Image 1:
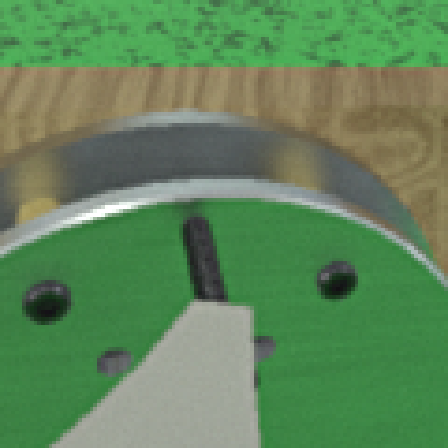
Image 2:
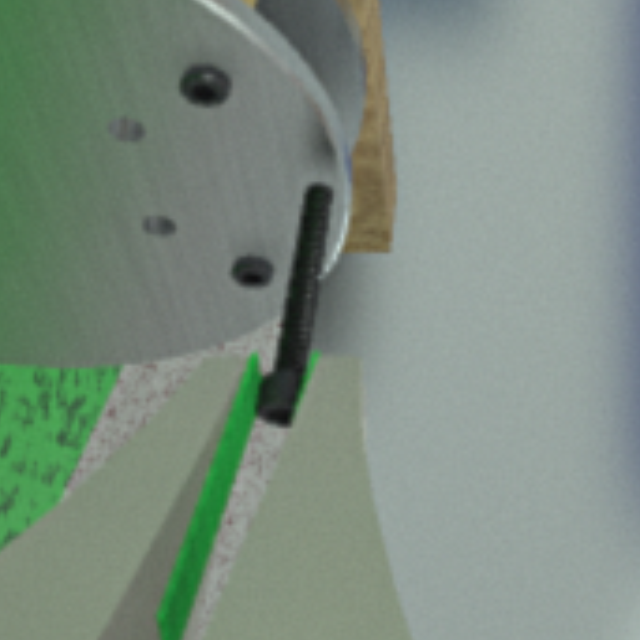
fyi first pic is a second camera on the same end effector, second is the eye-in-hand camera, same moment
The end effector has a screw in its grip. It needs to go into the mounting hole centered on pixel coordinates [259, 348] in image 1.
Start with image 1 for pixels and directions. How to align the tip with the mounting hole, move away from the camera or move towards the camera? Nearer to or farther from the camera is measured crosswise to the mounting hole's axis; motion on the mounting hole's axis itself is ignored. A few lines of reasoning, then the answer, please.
Image 1: tip at [195, 226], mounting hole at [259, 348]
Image 2: tip at [319, 190], mounting hole at [159, 226]
Let g be the gap along the axis, d the offset away from image 1's camera, and s the offset to the right in image 1
s ≈ -2.9 mm
In image 1 it looks -13.5 mm out along the axis: 0.66 g + 0.75 d + 0.01 s = -13.5
In image 2 it looks 13.8 mm across the axis (right is positive): -0.79 d + 0.62 s = 13.8
Solving: g = 2.0 mm, d = -19.7 mm
Answer: away
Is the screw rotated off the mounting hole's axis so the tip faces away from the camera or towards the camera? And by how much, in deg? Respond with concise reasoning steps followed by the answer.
If it were straight, the screw would be seen about 35° from end-on
It's seen about 35° from end-on
Its back end leans 35 - 35 = 0°
Answer: 0°
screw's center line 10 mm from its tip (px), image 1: [208, 286]
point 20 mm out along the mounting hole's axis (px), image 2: [109, 402]
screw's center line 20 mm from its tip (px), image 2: [289, 371]
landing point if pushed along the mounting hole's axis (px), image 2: [322, 174]
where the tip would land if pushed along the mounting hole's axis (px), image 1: [191, 215]
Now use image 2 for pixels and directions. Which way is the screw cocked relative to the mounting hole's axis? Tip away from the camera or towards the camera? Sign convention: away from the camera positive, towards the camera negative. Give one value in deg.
1
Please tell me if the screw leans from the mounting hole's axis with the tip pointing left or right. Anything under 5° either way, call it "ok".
ok
